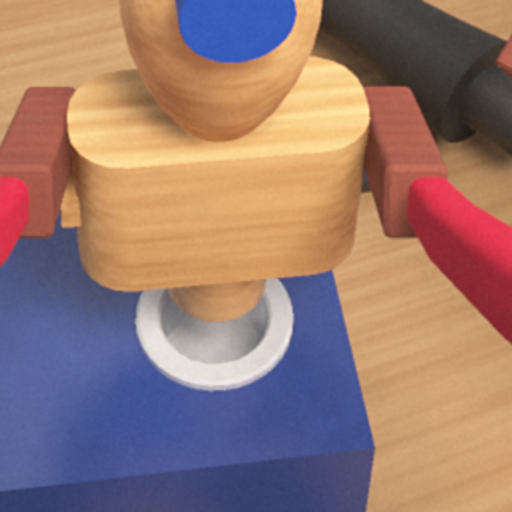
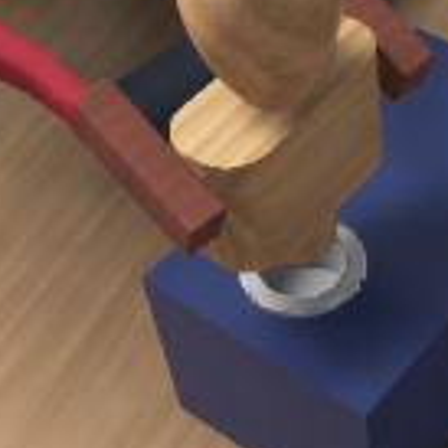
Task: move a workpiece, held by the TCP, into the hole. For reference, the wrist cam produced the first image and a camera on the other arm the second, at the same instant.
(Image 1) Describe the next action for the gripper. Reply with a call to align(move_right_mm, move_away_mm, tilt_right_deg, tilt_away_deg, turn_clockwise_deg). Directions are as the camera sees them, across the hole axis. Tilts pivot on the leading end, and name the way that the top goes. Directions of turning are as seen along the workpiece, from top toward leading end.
align(-0.2, -0.1, -1, 0, 0)
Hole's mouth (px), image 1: (214, 313)
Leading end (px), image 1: (216, 281)
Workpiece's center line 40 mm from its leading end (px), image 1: (220, 32)
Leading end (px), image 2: (297, 235)
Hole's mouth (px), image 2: (301, 261)
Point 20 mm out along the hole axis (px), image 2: (289, 166)
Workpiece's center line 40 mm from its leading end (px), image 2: (264, 15)
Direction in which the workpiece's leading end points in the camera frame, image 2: [0.07, 0.61, 0.79]
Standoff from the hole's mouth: 6.0 mm
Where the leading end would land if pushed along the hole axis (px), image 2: (301, 262)
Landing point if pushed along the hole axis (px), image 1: (216, 312)
